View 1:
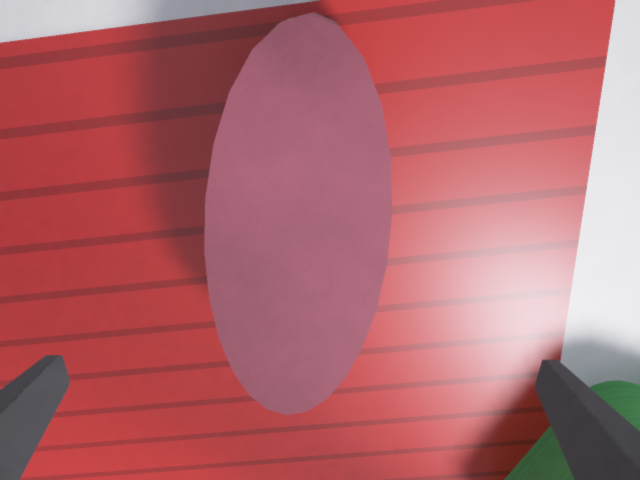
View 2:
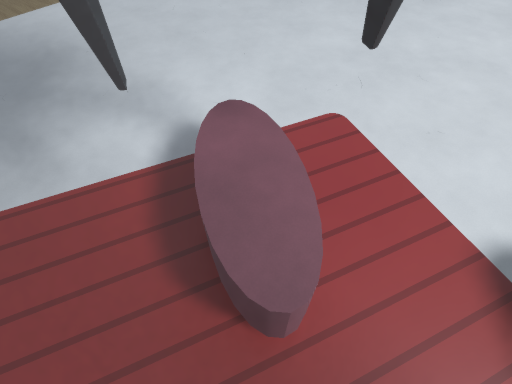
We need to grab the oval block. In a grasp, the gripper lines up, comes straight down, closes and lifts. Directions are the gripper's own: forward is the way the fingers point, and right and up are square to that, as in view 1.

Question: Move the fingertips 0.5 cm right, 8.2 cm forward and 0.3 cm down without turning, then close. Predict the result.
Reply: It's held firmly, and lifts cleanly.
